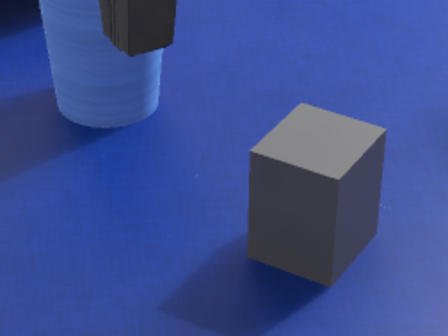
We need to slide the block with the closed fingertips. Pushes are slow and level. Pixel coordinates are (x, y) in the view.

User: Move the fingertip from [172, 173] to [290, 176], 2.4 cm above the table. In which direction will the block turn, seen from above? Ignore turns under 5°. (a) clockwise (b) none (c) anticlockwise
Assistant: a
